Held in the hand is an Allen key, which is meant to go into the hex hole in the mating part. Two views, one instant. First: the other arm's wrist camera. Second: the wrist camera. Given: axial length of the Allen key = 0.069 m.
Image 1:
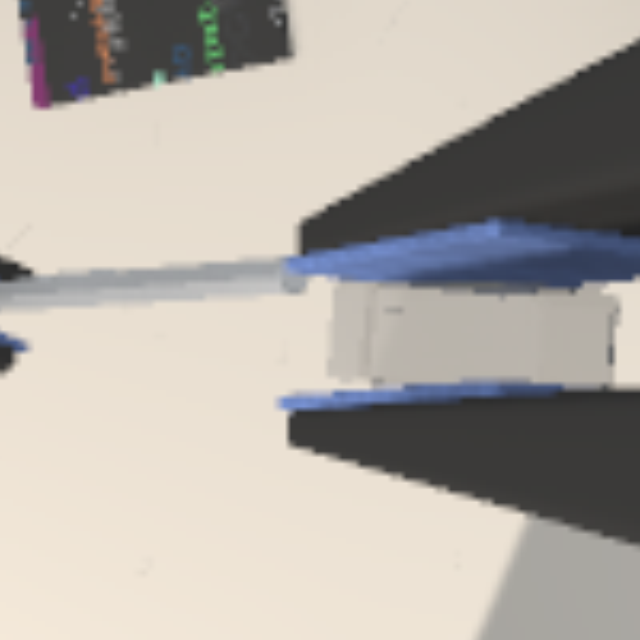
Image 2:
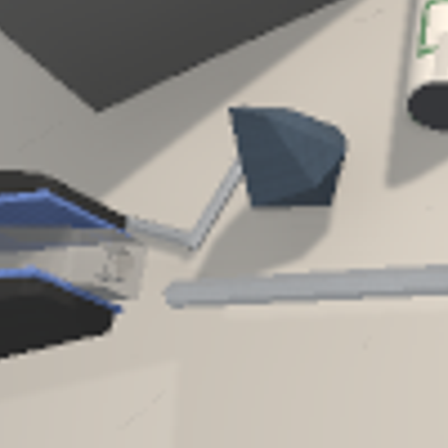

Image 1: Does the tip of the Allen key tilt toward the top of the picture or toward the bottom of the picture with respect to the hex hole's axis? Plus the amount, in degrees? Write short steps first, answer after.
Tip at x=295, y=274
30 mm back along its center line: x=91, y=289
If it were straight, that would be at x=127, y=272
The difference has a component of 19.0 px toward the bottom of the picture
At about 12.18 px/mm, that's 19.0 / 12.18 = 1.6 mm
Its back end leans asin(1.6 / 30) = 3° that way, so its tip points toward the top of the picture
So: Up, 3°
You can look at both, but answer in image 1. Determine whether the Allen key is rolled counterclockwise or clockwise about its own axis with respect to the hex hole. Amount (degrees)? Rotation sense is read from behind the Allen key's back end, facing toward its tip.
Hard to tell from this view: probably between 44° clockwise and 5° clockwise. A closer look or another angle would help.
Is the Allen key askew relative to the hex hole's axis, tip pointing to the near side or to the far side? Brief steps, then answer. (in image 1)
Tip at x=295, y=274
30 mm back along its center line: x=91, y=289
If it were straight, that would be at x=127, y=272
The difference has a component of 35.9 px to the near side
At about 11.16 px/mm, that's 35.9 / 11.16 = 3.2 mm
Its back end leans asin(3.2 / 30) = 6° that way, so its tip points to the far side
So: Far side
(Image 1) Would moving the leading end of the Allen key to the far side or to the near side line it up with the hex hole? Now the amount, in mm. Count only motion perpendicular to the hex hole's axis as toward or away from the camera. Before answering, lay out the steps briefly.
Image 1: tip at x=295, y=274, hex hole at x=377, y=332
Image 2: tip at x=171, y=294, hex hole at x=124, y=265
Let g be the gap along the axis, d the offset away from image 1's camera, and s the offset downward in image 1
s ≈ -3.8 mm
In image 1 it looks 6.1 mm out along the axis: 0.49 g - 0.87 d - 0.02 s = 6.1
In image 2 it looks 5.3 mm out along the axis: 0.78 g + 0.59 d + 0.19 s = 5.3
Solving: g = 9.1 mm, d = -1.8 mm
So: Far side, 1.8 mm
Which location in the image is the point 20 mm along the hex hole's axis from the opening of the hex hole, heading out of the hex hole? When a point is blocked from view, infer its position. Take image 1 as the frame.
x=247, y=324
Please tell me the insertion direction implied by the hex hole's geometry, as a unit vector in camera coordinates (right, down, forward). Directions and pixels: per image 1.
[0.54, 0.10, -0.83]
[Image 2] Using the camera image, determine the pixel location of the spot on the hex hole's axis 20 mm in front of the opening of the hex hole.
x=268, y=270
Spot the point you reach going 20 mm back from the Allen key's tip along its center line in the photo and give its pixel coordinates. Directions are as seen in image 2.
x=315, y=286
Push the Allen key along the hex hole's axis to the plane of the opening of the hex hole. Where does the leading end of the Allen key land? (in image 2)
x=108, y=291
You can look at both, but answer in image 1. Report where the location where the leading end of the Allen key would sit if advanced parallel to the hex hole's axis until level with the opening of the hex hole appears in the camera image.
x=357, y=276
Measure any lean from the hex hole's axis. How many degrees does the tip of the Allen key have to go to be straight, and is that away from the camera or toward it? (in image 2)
5°, toward the camera
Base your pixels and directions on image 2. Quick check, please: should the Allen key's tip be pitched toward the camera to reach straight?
Yes
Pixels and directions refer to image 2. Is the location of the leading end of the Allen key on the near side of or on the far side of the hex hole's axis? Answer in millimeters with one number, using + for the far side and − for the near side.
-2.8
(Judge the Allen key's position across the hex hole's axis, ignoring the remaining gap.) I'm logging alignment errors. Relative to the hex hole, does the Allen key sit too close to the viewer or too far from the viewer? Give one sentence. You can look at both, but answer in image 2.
It sits too close to the viewer.
